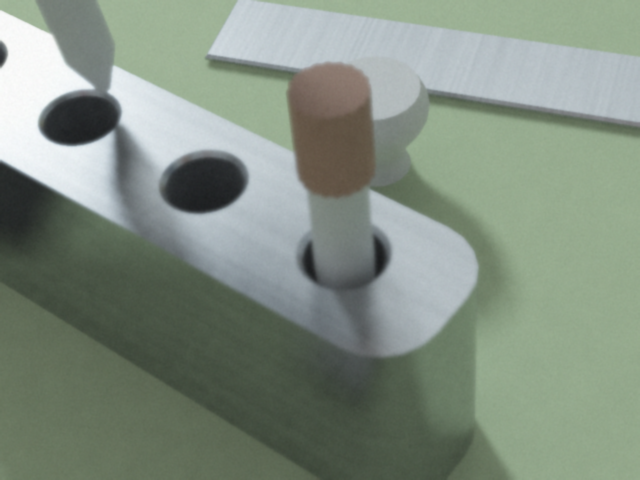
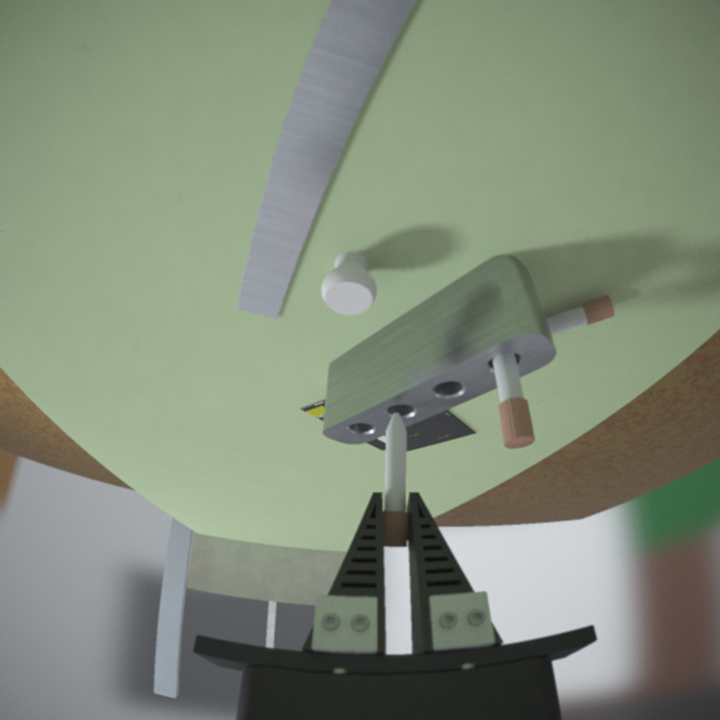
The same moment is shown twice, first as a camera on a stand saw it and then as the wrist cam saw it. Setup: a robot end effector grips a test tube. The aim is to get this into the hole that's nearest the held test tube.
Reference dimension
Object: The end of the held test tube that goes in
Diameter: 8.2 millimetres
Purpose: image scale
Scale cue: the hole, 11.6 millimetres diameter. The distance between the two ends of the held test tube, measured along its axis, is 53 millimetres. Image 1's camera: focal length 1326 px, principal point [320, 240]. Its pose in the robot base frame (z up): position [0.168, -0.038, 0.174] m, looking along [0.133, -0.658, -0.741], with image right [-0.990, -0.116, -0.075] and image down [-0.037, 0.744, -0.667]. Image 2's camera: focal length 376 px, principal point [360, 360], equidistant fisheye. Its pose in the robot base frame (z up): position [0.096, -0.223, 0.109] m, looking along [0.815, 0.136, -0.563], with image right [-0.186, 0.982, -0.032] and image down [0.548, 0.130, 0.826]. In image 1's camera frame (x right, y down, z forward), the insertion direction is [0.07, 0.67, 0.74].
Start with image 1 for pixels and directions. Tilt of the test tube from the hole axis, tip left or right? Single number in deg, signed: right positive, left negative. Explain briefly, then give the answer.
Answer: Tip at [104, 88]
10 mm back along its center line: [83, 38]
If it were straight, that would be at [91, 37]
The difference has a component of 8.5 px left
At about 6.83 px/mm, that's 8.5 / 6.83 = 1.2 mm
Its tail end leans asin(1.2 / 10) = 7° that way, so its tip points right
Answer: +7
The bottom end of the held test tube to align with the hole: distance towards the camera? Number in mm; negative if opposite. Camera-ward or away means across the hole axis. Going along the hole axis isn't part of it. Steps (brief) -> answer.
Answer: Image 1: tip at [104, 88], hole at [79, 117]
Image 2: tip at [396, 413], hole at [401, 411]
Let g be the gap along the axis, d the offset away from image 1's camera, and s the offset to the right in image 1
s ≈ 4.8 mm
In image 1 it looks 3.2 mm out along the axis: 0.76 g + 0.65 d - 0.01 s = 3.2
In image 2 it looks -1.9 mm across the axis (right is positive): -0.99 d - 0.11 s = -1.9
Solving: g = 3.1 mm, d = 1.4 mm
Answer: +1.4
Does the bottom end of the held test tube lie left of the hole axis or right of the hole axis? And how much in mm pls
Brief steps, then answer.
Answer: Tip at [104, 88], hole at [79, 117]
Gap along the axis ≈ 3.1 mm
Pushed straight in, it lands at [108, 103]
Its miss has a component of 31.6 px right
Scale that way ≈ 6.54 px/mm
Offset = 31.6 / 6.54 = 4.8 mm
Answer: Right, 4.8 mm
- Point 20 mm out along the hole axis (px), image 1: [50, 13]
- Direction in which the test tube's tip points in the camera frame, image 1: [0.20, 0.66, 0.73]
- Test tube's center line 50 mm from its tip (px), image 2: [394, 538]
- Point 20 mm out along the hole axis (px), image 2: [401, 456]
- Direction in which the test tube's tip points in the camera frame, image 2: [0.04, -0.89, 0.45]
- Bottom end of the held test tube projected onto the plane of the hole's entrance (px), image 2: [396, 406]
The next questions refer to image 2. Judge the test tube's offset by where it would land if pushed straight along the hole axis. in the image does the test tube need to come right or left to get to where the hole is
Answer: right
